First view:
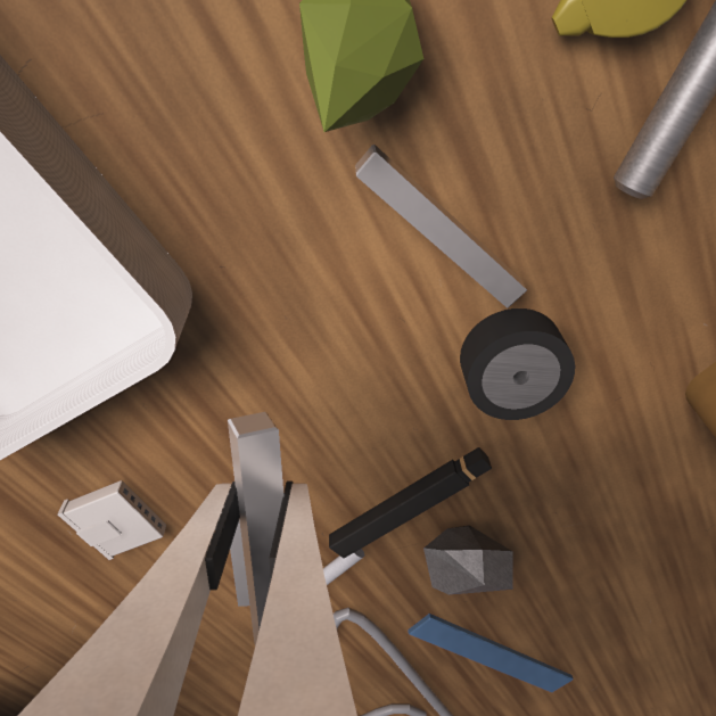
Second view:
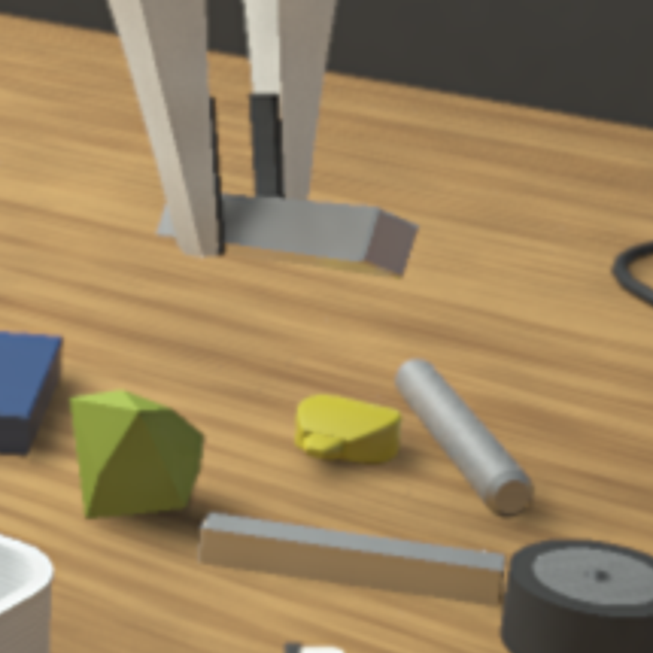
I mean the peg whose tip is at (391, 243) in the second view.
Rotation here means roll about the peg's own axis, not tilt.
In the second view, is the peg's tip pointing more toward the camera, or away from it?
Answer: toward

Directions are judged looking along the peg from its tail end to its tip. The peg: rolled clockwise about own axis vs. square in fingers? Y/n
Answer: no

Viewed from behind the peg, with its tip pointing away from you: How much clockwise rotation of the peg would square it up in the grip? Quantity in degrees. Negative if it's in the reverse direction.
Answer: 25
